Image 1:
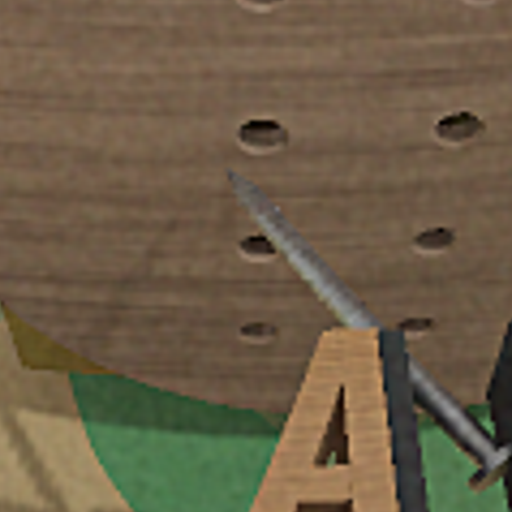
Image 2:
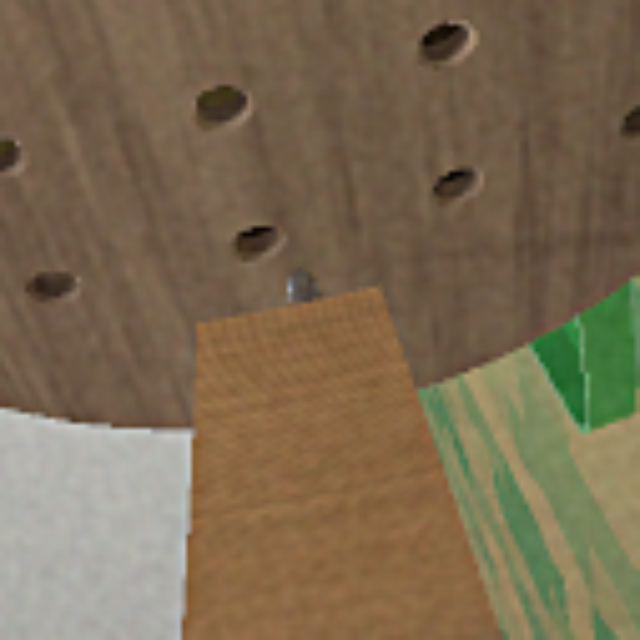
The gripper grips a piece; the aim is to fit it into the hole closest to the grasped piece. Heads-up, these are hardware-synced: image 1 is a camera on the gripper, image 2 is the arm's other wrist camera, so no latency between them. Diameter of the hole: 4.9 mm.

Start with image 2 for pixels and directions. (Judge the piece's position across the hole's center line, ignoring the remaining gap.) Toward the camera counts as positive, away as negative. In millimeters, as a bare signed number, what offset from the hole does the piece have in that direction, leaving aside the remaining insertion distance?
-3.8

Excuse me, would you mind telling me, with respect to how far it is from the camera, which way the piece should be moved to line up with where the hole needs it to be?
Nearer the camera

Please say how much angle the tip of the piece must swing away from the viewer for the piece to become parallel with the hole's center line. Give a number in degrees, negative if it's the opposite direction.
-32

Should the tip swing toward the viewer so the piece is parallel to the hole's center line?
Yes

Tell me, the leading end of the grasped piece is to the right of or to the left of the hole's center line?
Right

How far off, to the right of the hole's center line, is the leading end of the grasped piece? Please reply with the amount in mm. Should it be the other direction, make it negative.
3.4

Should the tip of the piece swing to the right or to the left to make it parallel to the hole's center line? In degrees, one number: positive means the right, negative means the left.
0

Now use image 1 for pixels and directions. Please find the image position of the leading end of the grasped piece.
[227, 169]

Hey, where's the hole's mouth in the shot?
[261, 137]

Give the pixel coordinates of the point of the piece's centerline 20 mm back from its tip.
[334, 293]

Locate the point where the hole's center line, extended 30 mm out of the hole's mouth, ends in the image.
[265, 374]

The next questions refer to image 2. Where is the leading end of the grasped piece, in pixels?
[297, 269]

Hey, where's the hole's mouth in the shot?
[257, 244]

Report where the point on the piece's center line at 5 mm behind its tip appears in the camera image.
[301, 285]

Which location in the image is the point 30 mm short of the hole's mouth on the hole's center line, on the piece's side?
[314, 483]

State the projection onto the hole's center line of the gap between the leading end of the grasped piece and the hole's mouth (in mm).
1.9

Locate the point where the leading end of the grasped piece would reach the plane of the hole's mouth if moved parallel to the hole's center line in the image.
[293, 256]

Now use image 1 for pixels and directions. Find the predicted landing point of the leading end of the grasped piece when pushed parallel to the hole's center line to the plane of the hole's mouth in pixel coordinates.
[227, 157]
